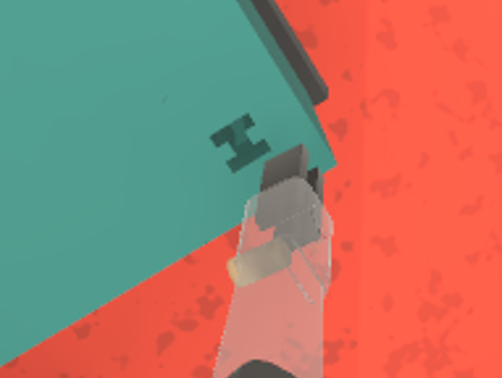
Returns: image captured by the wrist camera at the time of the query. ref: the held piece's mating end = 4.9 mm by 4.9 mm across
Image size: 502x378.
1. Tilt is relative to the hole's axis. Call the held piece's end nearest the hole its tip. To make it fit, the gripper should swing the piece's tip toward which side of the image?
Left

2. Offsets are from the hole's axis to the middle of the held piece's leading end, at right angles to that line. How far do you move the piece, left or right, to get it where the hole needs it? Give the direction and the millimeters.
6 mm left

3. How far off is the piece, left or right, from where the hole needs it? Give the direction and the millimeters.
6 mm right

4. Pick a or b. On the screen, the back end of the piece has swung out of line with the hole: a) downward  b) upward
a

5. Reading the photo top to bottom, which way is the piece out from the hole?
Toward the bottom
